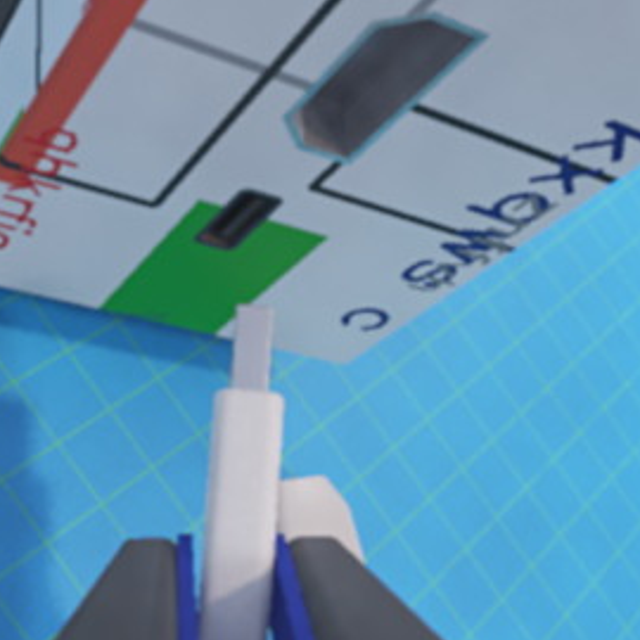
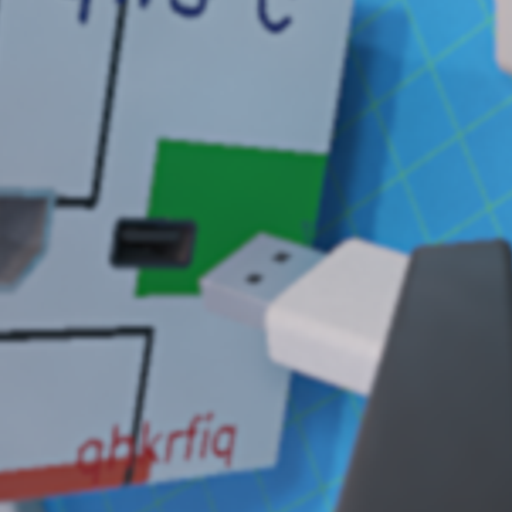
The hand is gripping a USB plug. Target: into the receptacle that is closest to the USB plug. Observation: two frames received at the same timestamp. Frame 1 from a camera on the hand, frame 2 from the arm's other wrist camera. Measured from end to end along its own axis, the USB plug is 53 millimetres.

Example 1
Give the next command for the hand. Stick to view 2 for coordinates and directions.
Swing the USB plug's tail end 8.9° towards the camera, pivoting on its tip. Roll it 28.1° clockwise, as seen from its tail end. Move the USB plug 2.1 mm away from the camera. Then push it straight in.
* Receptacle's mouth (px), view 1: (237, 220)
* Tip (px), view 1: (252, 323)
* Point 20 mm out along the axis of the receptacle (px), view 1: (244, 354)
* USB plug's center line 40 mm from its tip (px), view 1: (229, 635)
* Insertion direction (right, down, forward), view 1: [-0.03, -0.94, 0.34]
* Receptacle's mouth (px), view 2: (154, 243)
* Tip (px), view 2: (232, 271)
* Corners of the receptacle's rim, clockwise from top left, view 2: (119, 223), (192, 225), (187, 262), (113, 262)
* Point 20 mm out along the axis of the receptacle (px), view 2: (264, 278)
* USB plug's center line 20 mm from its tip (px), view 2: (368, 317)
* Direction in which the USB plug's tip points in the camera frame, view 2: [-0.85, -0.28, 0.44]
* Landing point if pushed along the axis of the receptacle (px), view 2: (142, 242)
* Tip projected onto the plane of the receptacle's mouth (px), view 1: (246, 213)

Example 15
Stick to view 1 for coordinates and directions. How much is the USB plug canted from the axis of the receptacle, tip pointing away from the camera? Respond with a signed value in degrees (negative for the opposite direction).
-5.6

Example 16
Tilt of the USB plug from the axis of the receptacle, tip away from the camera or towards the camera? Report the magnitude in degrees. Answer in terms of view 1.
Towards, 5.6°
